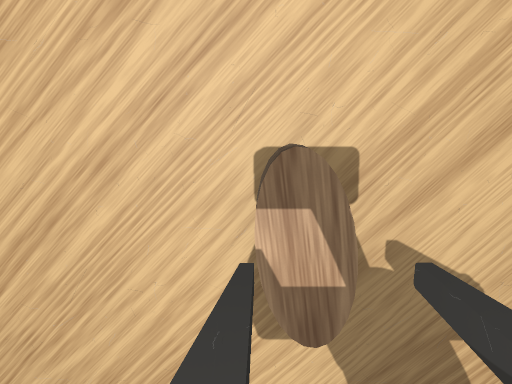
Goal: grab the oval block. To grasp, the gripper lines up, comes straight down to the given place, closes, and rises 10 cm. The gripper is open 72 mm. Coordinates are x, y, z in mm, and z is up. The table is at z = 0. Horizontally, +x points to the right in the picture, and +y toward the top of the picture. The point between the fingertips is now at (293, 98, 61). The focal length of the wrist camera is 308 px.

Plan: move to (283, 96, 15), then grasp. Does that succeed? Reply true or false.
true
